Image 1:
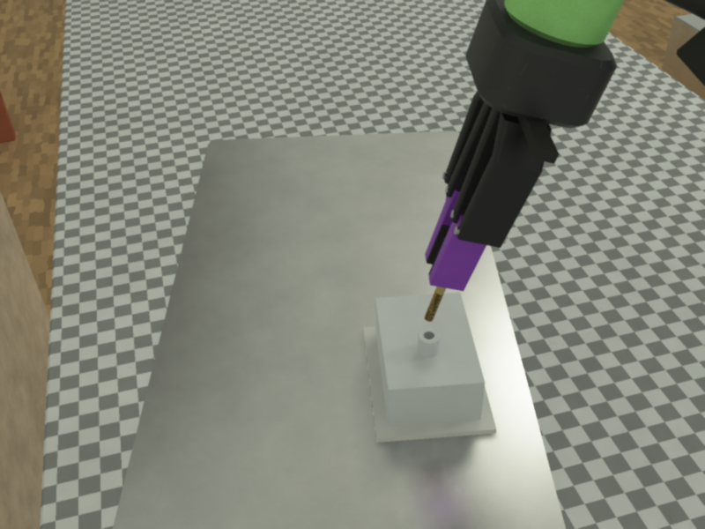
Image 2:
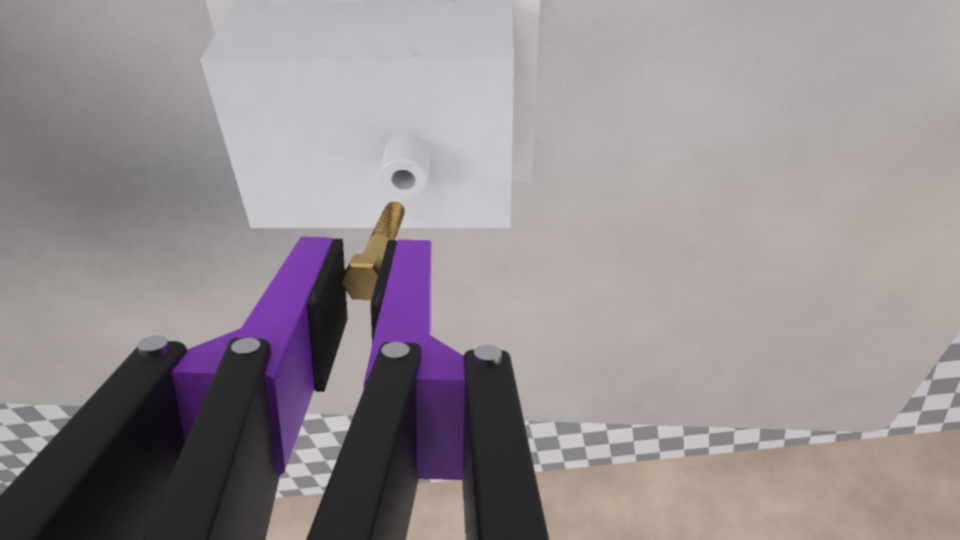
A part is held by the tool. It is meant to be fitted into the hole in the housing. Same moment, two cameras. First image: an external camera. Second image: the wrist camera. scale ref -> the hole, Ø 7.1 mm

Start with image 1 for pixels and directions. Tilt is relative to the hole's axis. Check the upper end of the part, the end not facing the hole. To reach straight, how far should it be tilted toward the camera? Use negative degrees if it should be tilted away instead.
6°
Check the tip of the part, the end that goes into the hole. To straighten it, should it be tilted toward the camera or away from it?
Away from it
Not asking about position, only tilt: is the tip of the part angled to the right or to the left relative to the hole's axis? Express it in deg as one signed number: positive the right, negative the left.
-16
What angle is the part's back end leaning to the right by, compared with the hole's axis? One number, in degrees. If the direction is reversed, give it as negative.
16
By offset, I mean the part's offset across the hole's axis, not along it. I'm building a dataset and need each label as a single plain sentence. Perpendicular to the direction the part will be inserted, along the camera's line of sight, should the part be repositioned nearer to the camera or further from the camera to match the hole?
It should be repositioned nearer to the camera.
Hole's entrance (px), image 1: [428, 335]
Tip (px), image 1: [428, 318]
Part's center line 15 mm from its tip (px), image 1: [435, 300]
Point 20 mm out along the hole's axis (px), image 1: [429, 312]
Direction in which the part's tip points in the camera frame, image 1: [-0.26, 0.79, 0.56]
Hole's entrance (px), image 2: [403, 179]
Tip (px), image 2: [394, 210]
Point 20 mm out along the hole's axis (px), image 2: [396, 224]
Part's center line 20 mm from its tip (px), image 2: [381, 240]
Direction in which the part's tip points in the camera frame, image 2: [0.07, -0.45, 0.89]
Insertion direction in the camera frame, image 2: [0.01, -0.69, 0.72]
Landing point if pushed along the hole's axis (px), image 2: [399, 181]
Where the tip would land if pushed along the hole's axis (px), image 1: [427, 334]
